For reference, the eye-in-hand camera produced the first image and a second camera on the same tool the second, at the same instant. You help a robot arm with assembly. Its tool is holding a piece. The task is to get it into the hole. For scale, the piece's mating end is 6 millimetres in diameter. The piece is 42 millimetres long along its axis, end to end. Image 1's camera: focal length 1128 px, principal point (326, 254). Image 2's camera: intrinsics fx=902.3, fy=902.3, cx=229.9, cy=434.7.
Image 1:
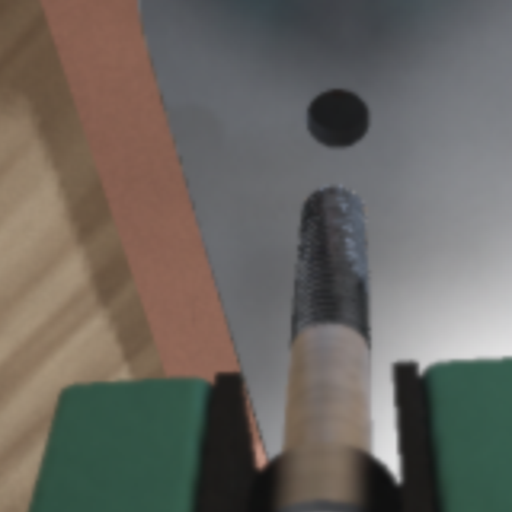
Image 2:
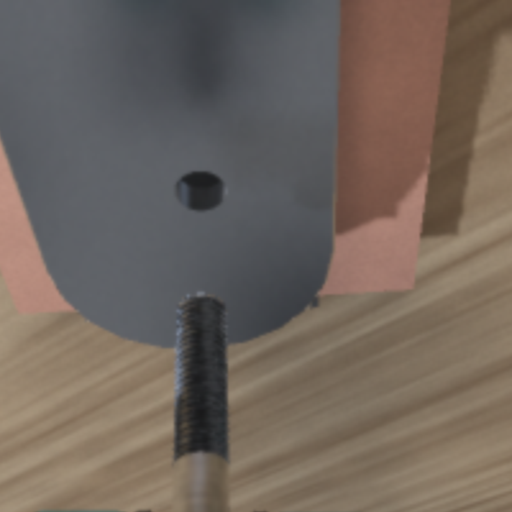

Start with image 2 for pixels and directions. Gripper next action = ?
It's lined up and straight, so slide it straight in.
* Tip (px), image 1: (333, 213)
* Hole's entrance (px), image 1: (338, 119)
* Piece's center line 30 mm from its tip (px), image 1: (327, 428)
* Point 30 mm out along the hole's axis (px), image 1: (336, 267)
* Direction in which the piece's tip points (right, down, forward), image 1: [0.02, -0.51, 0.86]
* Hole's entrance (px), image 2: (200, 191)
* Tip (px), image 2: (201, 309)
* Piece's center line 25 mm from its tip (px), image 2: (201, 493)
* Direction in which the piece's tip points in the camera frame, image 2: [-0.02, -0.83, 0.55]
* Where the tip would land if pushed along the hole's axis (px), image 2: (202, 190)
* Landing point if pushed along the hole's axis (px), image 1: (335, 120)

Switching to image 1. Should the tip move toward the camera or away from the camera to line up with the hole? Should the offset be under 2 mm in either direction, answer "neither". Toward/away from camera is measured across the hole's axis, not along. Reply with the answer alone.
neither
